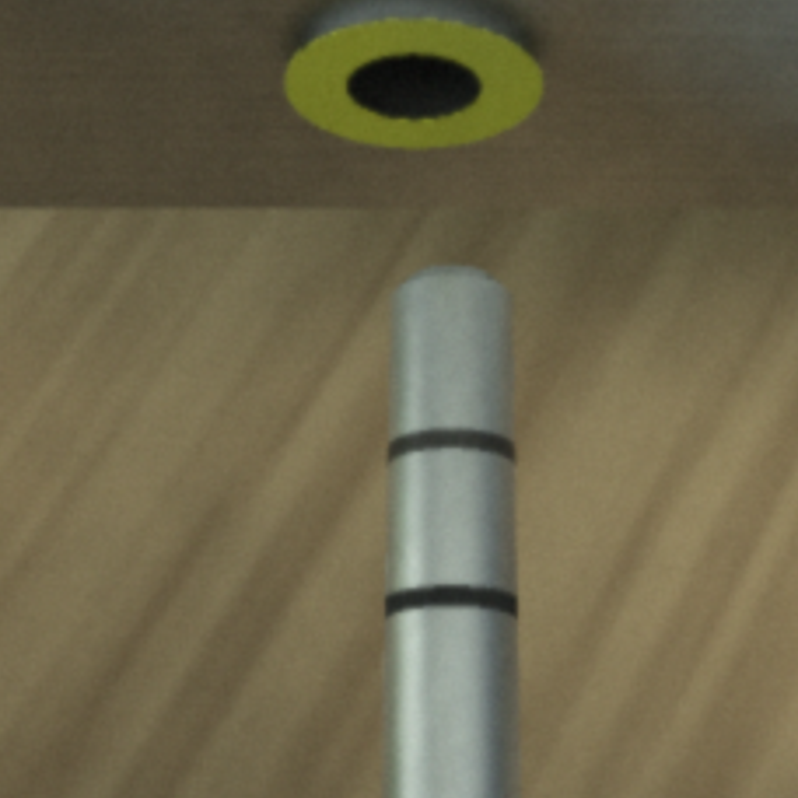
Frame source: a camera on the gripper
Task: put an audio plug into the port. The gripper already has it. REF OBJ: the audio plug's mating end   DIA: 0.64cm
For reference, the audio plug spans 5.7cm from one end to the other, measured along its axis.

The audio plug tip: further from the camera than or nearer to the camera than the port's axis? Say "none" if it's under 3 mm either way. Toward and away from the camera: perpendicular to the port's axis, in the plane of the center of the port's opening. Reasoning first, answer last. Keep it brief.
Tip at [451, 282], port at [414, 87]
Gap along the axis ≈ 6.0 mm
Pushed straight in, it lands at [451, 178]
Its miss has a component of 91.0 px further from the camera
Scale that way ≈ 9.19 px/mm
Offset = 91.0 / 9.19 = 9.9 mm
So: further
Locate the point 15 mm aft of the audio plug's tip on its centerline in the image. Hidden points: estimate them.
[451, 569]
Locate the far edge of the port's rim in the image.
[414, 120]
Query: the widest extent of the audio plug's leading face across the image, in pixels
84 px
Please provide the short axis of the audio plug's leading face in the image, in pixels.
33 px
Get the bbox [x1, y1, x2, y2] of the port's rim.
[345, 52, 481, 119]
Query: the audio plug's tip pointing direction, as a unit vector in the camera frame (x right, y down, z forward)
[0.00, -0.89, 0.46]
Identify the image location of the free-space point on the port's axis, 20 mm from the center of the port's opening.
[409, 489]
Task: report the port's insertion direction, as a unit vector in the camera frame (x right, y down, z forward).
[0.00, -0.89, 0.46]
